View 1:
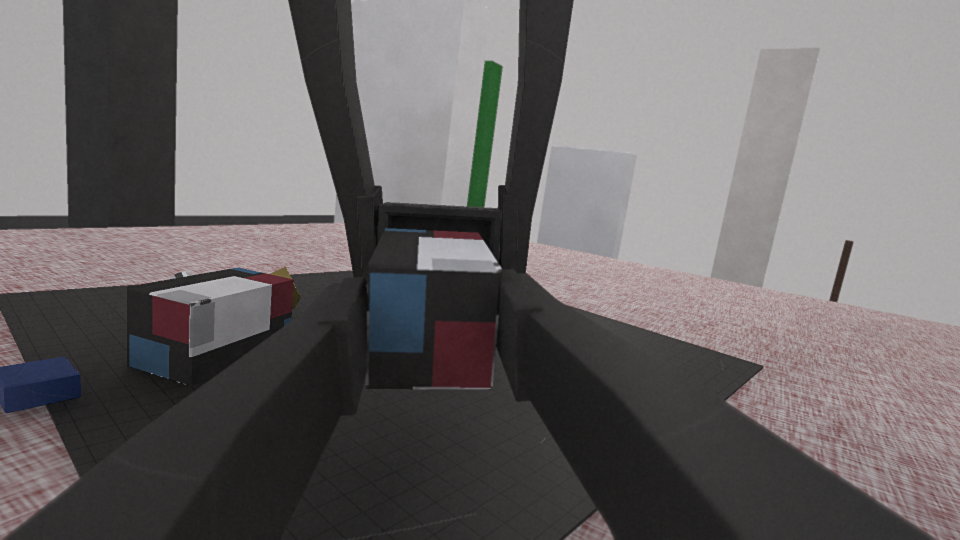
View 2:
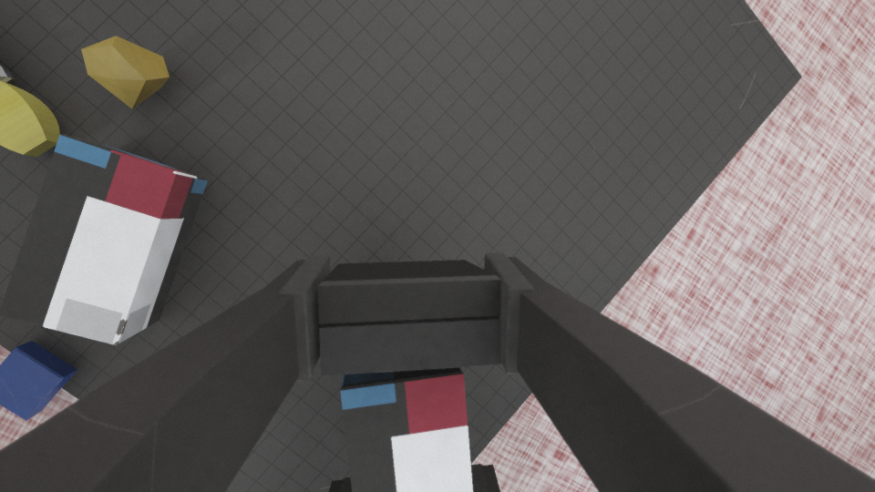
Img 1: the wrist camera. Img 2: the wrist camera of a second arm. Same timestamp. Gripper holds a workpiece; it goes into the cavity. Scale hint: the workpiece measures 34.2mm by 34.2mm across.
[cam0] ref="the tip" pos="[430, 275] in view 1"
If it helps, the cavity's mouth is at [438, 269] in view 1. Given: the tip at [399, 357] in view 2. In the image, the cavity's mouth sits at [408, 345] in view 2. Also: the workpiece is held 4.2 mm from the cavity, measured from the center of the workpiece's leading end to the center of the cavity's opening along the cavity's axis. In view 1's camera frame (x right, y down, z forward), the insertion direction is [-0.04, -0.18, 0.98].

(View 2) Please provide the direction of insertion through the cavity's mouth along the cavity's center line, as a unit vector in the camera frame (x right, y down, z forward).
[-0.02, -1.00, -0.06]
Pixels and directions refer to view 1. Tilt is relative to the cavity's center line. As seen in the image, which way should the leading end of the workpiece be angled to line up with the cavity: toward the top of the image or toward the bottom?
bottom
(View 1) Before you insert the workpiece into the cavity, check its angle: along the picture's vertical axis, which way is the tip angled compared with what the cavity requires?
Up
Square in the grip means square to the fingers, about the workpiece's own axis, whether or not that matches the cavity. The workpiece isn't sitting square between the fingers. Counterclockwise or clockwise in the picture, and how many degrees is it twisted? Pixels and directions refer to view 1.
Clockwise, 5.4°
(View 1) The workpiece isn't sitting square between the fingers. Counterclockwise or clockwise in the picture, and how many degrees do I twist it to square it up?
Counterclockwise, 5.4°
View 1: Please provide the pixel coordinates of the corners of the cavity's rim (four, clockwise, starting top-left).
[387, 215], [491, 220], [485, 320], [385, 316]
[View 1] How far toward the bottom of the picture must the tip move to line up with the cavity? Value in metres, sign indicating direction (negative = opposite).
-0.0014
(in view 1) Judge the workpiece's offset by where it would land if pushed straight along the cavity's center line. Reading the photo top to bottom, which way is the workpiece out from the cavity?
Toward the bottom
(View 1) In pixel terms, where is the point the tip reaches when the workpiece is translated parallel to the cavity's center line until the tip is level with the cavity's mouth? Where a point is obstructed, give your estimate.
[430, 272]
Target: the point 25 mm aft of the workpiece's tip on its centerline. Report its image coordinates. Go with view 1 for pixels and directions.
[431, 293]
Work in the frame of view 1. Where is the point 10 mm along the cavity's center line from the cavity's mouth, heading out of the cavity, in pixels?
[436, 274]
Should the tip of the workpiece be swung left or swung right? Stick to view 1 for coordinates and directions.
It should be swung right.
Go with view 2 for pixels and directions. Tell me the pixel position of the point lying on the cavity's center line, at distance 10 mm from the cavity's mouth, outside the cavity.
[408, 377]
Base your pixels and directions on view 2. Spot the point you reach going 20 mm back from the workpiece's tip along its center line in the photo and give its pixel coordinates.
[405, 417]
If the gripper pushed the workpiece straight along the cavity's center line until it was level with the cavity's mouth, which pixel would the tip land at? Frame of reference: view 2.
[399, 344]
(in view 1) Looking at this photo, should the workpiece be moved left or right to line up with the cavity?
It should be moved right.
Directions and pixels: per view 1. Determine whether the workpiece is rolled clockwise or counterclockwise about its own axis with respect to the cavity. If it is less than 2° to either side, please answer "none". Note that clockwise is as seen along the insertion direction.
none
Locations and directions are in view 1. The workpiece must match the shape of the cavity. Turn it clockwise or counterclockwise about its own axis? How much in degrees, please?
0.4° counterclockwise
